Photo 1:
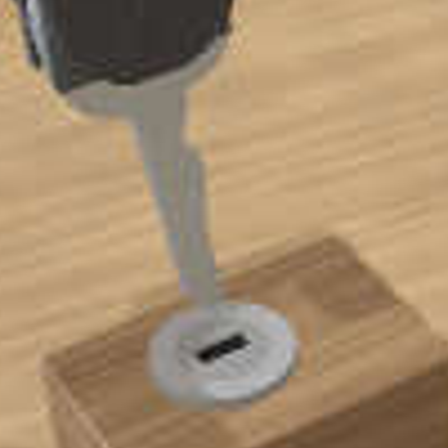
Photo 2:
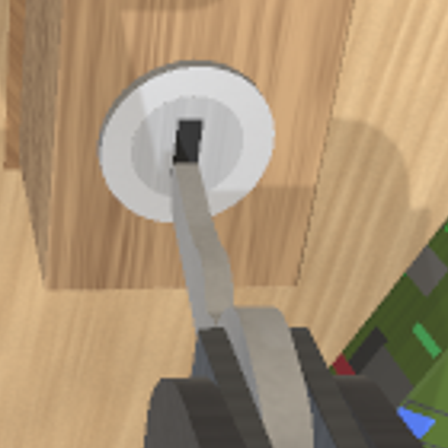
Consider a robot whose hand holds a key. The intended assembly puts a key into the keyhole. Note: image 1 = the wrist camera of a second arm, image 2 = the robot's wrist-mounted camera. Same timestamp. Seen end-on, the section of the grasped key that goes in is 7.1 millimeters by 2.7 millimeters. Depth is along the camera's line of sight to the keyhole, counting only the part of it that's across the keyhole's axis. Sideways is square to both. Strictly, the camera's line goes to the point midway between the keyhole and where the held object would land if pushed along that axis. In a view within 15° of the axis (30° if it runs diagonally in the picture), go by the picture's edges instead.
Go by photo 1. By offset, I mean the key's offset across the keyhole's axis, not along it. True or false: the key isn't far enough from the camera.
False
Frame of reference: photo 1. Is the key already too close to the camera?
No
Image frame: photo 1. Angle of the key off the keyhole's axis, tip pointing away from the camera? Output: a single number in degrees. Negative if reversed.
-1
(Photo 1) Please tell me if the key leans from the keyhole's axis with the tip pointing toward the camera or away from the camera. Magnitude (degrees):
1 degree toward
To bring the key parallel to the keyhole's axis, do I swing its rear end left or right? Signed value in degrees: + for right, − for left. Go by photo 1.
7
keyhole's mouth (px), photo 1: [222, 348]
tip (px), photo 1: [214, 301]
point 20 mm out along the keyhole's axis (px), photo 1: [208, 230]
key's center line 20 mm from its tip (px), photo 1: [180, 181]
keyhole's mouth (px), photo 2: [187, 147]
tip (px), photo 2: [184, 171]
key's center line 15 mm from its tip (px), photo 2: [202, 250]
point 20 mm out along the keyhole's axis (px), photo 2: [225, 231]
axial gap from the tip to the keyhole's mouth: 0.007 m
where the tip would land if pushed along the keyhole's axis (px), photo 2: [173, 145]
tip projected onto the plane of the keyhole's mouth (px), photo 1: [219, 340]
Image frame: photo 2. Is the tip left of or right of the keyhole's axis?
left
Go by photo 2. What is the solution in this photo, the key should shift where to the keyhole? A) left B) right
B
